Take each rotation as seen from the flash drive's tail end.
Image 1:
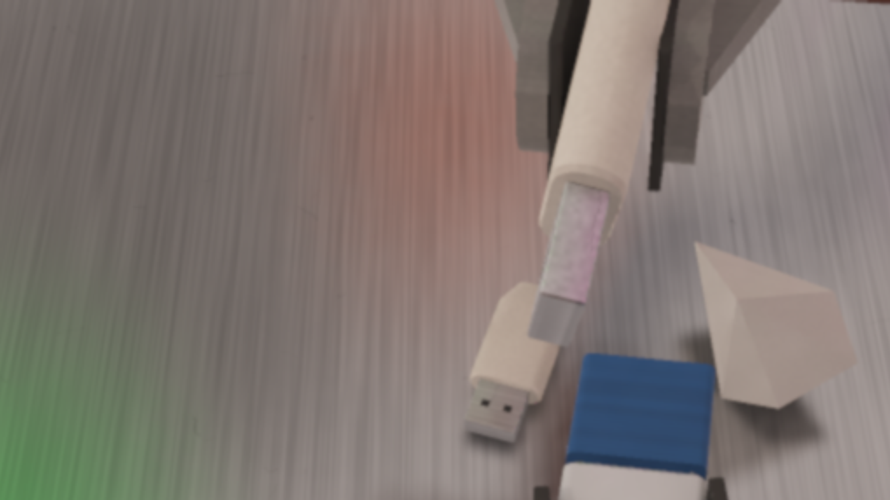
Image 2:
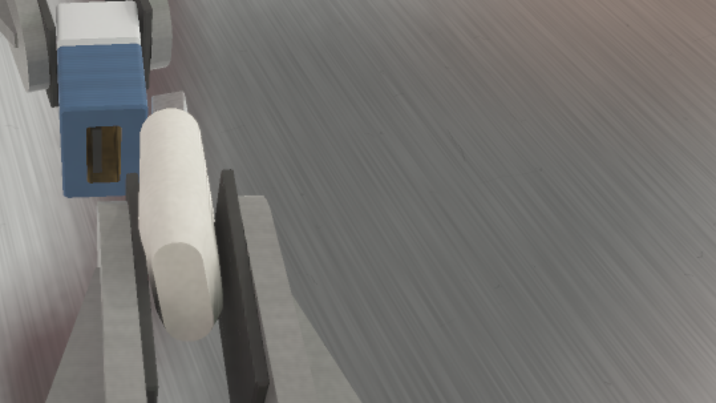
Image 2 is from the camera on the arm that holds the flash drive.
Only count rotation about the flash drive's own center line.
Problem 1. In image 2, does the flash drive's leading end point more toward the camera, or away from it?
away

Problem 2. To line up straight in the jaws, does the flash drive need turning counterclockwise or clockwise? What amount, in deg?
10° clockwise

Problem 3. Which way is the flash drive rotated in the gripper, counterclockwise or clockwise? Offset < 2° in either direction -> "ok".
counterclockwise
